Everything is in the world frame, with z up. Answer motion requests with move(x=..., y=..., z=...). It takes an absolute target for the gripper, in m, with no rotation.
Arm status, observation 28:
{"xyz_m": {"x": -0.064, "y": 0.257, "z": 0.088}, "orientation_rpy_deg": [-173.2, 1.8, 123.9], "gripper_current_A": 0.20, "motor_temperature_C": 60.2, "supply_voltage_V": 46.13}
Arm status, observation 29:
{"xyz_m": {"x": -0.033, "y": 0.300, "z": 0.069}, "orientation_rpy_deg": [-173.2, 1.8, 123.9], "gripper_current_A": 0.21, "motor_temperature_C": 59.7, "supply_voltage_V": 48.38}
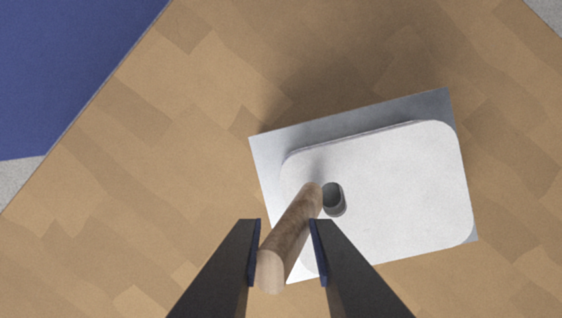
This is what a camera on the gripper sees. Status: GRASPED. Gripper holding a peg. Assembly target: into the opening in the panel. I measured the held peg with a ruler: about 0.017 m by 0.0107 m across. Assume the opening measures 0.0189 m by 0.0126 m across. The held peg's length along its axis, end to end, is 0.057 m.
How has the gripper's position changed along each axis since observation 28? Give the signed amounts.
{"x": 0.031, "y": 0.043, "z": -0.019}
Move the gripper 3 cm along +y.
move(x=-0.033, y=0.330, z=0.069)
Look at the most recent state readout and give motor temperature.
59.7 C
